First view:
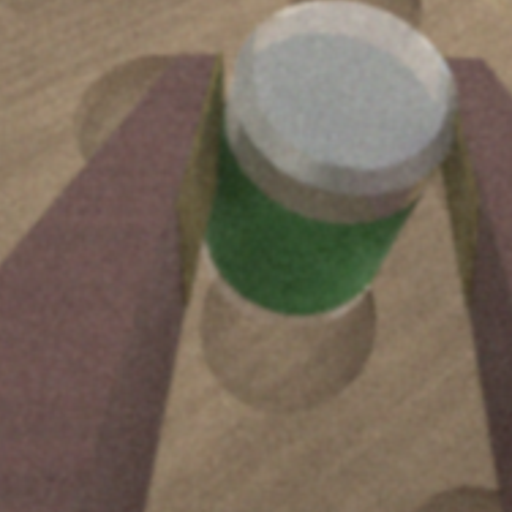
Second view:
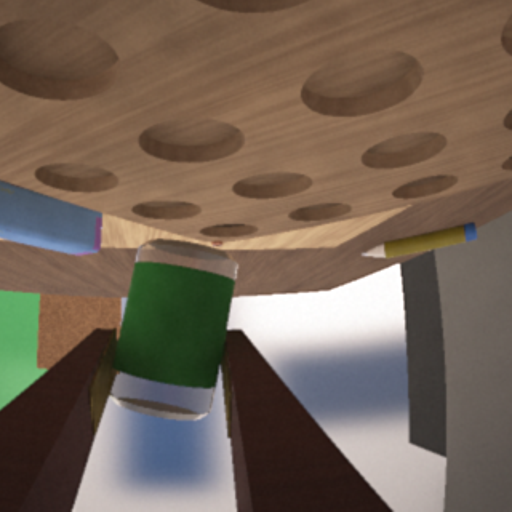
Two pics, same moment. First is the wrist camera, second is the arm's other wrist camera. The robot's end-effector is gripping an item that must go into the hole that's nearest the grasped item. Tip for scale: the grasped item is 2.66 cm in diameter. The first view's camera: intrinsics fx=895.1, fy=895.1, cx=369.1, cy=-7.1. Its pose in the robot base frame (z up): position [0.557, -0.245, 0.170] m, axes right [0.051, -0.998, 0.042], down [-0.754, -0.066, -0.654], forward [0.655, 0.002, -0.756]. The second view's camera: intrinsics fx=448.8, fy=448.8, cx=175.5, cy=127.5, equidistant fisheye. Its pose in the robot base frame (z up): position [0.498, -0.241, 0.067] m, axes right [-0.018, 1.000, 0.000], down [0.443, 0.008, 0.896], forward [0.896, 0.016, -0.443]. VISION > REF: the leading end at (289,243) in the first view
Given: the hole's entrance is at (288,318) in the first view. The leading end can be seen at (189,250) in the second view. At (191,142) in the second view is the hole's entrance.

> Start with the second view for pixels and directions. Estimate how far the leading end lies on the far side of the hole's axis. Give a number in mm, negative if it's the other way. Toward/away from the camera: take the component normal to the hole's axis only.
-0.8
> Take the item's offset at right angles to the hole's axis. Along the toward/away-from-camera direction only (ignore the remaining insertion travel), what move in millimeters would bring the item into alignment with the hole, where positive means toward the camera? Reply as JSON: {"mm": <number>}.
{"mm": -0.8}
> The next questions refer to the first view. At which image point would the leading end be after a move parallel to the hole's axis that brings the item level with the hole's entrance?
(294,323)
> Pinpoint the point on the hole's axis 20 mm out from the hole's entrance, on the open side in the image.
(285,271)
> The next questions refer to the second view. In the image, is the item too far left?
Yes
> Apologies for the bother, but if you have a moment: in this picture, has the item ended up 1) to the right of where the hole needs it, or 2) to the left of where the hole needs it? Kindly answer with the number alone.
2
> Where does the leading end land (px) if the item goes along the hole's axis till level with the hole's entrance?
(188,141)
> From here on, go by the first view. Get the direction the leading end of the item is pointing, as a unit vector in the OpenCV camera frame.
[-0.23, 0.64, 0.74]
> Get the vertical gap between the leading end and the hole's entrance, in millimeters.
31.7 mm
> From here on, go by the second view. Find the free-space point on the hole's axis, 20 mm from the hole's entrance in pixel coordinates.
(192,209)
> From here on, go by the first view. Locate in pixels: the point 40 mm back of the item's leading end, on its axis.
(346,95)
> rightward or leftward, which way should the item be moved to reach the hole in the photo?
leftward
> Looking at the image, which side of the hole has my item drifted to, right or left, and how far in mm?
Right, 1.0 mm
